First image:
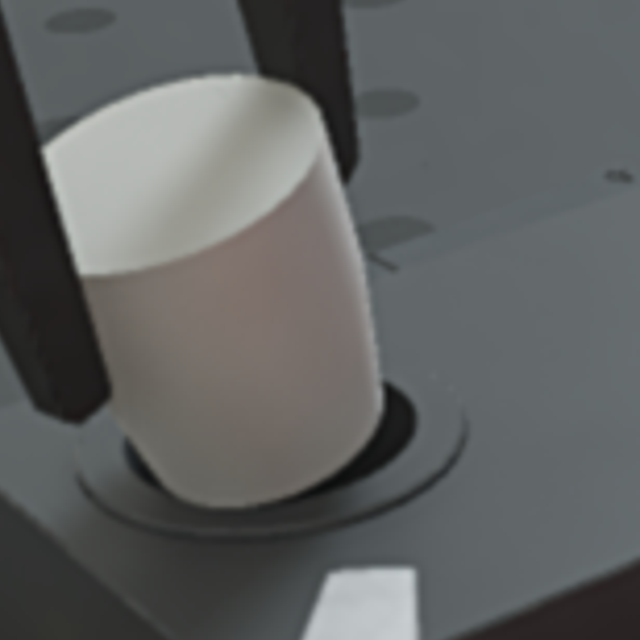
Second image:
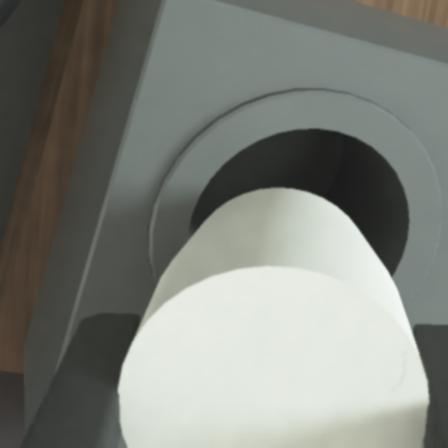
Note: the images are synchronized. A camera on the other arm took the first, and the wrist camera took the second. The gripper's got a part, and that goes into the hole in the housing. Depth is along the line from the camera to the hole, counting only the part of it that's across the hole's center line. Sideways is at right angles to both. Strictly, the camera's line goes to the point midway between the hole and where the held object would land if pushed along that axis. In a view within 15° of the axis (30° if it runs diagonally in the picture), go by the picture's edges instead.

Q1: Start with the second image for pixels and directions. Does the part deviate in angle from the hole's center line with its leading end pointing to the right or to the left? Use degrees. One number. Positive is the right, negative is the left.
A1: 12
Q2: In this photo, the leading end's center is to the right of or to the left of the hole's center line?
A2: left
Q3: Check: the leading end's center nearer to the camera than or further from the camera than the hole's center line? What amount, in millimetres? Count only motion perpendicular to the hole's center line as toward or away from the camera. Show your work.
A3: The second image: leading end at [278, 274], hole at [301, 236]
The first image: leading end at [268, 427], hole at [270, 431]
Let g be the gap along the axis, d the offset away from the second image's camera, and s the offset to the right in the second image
s ≈ -4.8 mm
In the second image it looks 2.7 mm out along the axis: 0.5 g + 0.87 d + 0.03 s = 2.7
In the first image it looks 0.4 mm out along the axis: 0.88 g - 0.16 d + 0.44 s = 0.4
Solving: g = 3.1 mm, d = 1.5 mm
Answer: further, 1.5 mm
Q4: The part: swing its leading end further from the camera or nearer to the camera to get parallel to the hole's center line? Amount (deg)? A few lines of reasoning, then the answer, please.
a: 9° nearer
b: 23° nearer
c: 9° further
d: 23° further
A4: Leading end at [278, 274]
30 mm back along its center line: [273, 405]
If it were straight, that would be at [348, 413]
The difference has a component of 37.4 px nearer to the camera
At about 8.15 px/mm, that's 37.4 / 8.15 = 4.6 mm
Its back end leans asin(4.6 / 30) = 9° that way, so its leading end points further from the camera
Answer: a
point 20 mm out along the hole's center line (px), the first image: [246, 248]
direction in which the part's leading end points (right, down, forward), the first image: [0.24, 0.73, 0.65]
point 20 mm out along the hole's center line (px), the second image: [346, 313]
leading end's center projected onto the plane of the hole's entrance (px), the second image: [273, 263]
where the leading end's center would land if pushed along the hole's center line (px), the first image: [272, 455]
